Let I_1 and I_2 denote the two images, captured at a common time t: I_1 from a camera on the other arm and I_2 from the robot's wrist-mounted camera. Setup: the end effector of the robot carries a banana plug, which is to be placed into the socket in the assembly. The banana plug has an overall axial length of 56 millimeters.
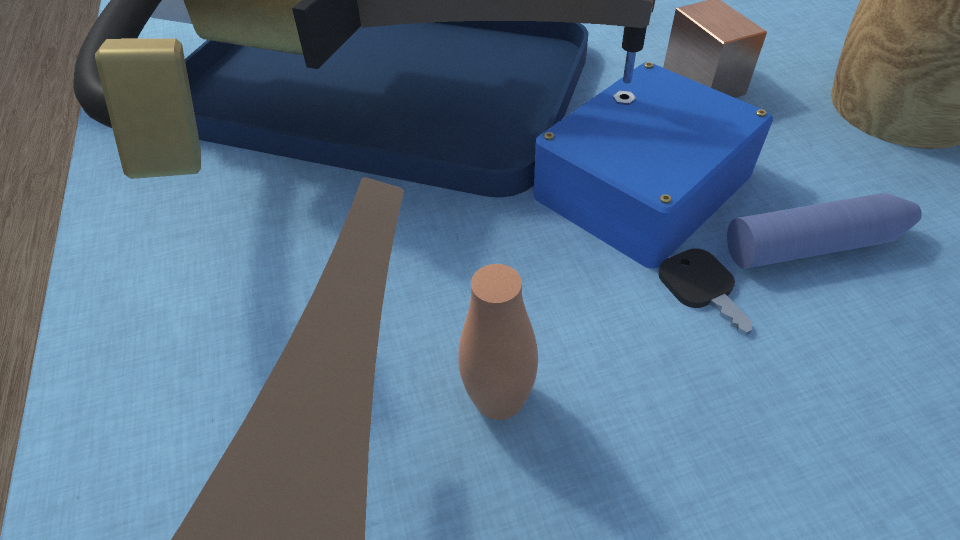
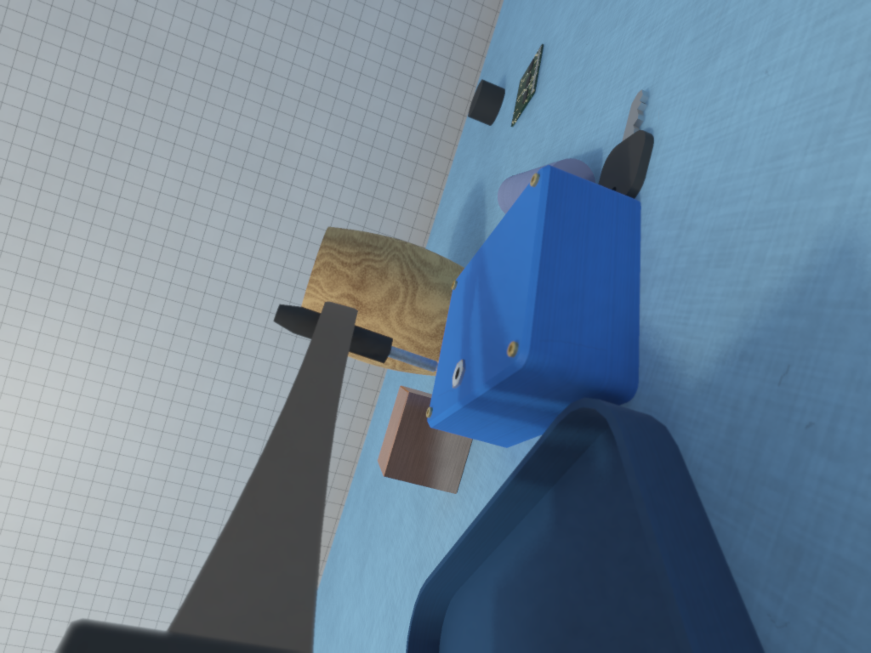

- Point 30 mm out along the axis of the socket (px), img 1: (634, 36)

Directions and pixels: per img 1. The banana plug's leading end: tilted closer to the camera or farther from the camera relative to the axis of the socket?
Farther

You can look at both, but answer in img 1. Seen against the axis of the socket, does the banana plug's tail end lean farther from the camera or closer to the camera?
Closer
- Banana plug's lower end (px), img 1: (627, 81)
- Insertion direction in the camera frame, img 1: [0.04, 0.65, 0.76]
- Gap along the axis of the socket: 8 mm
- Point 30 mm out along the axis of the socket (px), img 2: (375, 349)
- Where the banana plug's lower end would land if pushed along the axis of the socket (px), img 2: (457, 373)
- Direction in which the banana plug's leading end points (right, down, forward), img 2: [0.91, 0.33, 0.24]
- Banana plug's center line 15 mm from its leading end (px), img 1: (631, 52)
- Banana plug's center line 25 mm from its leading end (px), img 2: (368, 344)
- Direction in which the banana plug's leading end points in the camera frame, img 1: [0.06, 0.61, 0.79]
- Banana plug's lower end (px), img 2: (436, 367)
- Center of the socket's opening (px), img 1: (624, 96)
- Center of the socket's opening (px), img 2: (457, 373)
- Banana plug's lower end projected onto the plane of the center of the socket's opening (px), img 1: (624, 96)

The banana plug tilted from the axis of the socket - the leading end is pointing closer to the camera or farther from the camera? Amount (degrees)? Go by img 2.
2° farther

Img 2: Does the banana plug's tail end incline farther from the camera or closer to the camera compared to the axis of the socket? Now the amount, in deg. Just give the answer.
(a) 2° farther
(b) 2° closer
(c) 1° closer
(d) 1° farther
b
